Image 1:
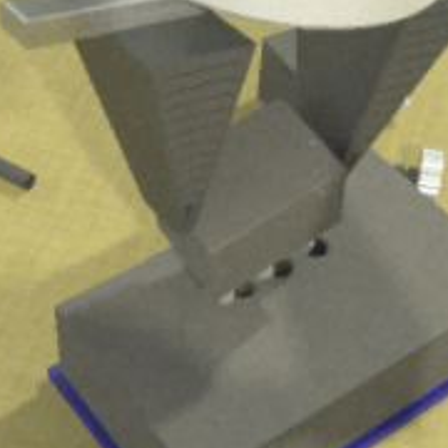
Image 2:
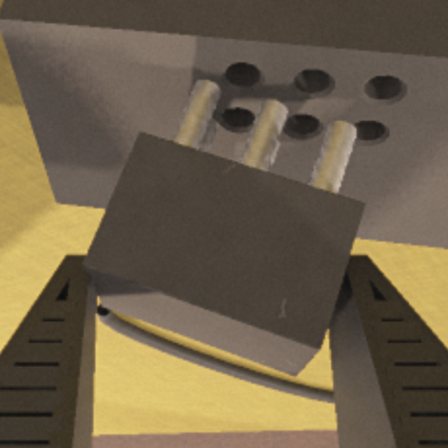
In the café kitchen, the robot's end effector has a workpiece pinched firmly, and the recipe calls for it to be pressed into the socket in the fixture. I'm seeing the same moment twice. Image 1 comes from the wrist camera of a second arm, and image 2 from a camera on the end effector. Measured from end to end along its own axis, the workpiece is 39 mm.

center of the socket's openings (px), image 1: (265, 251)
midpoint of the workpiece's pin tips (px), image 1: (250, 253)
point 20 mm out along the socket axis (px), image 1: (271, 197)
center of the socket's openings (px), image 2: (307, 106)
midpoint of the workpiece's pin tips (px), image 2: (270, 125)
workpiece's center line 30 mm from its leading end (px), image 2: (215, 275)
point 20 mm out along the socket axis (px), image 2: (300, 200)
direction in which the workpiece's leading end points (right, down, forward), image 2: [0.36, -0.88, 0.31]
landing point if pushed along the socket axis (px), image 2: (272, 107)
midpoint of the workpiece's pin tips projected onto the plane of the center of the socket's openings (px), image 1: (249, 264)
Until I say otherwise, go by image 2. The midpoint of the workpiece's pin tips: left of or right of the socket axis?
left
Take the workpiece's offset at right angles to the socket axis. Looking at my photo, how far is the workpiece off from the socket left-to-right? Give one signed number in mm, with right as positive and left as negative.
-6 mm
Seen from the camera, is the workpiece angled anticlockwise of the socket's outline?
No
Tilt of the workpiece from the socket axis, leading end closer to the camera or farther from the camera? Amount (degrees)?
closer, 7.2°
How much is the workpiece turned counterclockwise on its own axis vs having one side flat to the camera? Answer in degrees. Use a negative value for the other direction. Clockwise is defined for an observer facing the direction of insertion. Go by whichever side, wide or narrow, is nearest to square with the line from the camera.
+4.0
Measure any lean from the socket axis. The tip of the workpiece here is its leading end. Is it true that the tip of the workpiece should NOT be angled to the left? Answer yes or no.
no
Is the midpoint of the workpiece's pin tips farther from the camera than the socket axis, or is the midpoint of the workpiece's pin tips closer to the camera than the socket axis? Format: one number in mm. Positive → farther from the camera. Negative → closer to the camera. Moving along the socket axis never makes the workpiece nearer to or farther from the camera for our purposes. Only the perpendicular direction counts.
+1
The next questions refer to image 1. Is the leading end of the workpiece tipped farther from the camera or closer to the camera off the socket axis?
farther
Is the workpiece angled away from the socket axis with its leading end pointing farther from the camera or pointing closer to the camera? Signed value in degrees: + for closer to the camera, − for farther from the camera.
-14.2
